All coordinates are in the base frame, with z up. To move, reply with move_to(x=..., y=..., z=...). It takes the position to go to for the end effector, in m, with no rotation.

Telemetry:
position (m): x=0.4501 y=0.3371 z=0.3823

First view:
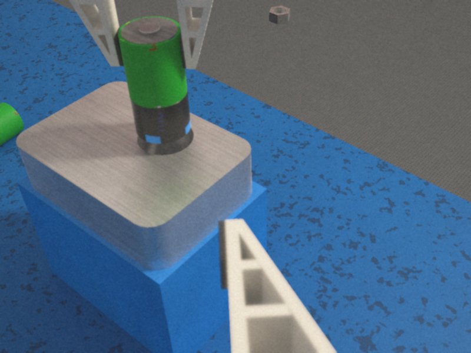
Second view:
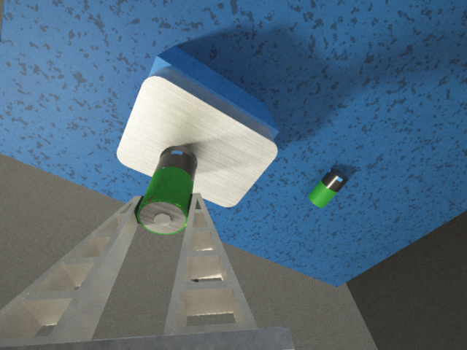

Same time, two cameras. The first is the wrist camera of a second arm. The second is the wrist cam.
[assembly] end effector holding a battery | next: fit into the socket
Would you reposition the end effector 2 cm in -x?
move_to(x=0.4301, y=0.3371, z=0.3823)
